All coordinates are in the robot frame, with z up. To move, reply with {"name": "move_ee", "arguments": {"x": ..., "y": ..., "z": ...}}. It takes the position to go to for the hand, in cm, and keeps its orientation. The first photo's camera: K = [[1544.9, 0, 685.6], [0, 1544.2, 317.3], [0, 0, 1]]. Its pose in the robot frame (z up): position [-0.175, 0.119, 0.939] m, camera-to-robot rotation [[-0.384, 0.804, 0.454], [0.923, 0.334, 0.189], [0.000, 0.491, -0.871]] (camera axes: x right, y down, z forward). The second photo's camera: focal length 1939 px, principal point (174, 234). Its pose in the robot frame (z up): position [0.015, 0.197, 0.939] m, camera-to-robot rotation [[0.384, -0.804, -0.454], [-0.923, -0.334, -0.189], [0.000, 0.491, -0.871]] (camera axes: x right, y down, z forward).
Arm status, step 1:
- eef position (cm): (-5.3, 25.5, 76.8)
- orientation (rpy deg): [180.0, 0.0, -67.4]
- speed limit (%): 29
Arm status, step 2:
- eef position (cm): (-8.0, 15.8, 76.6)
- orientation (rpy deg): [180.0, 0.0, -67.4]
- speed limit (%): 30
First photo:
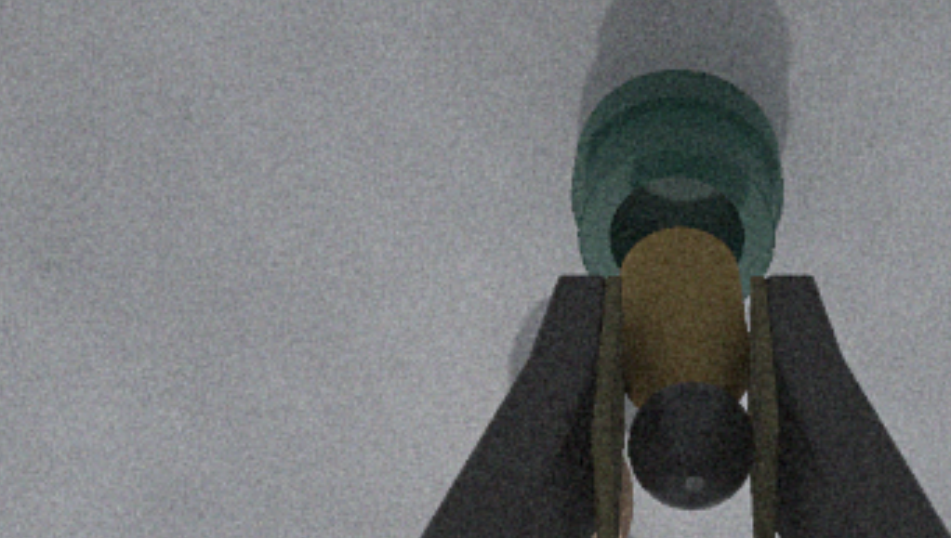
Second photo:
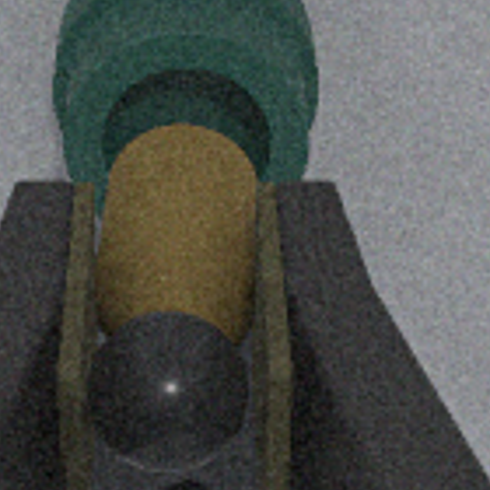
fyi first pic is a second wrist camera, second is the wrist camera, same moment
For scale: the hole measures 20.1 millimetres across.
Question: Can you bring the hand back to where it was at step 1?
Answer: {"name": "move_ee", "arguments": {"x": -5.3, "y": 25.5, "z": 76.8}}

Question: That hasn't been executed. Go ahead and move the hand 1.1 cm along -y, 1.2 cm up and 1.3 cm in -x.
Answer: {"name": "move_ee", "arguments": {"x": -9.3, "y": 14.7, "z": 77.8}}

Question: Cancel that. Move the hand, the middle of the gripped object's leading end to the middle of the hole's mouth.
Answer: {"name": "move_ee", "arguments": {"x": -8.0, "y": 15.7, "z": 75.4}}
